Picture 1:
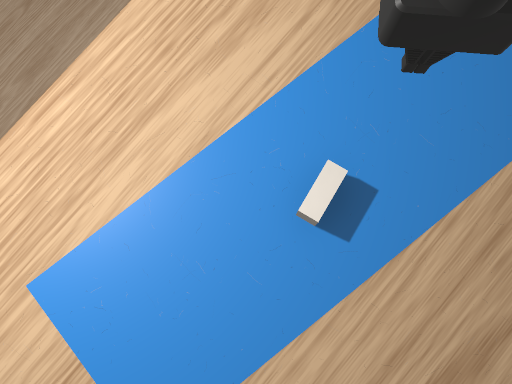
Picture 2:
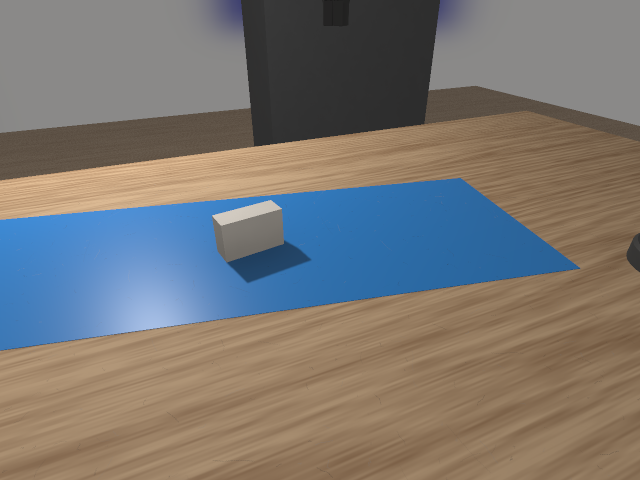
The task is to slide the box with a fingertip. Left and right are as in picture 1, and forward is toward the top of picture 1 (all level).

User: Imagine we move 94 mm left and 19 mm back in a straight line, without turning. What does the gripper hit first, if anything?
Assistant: Nothing
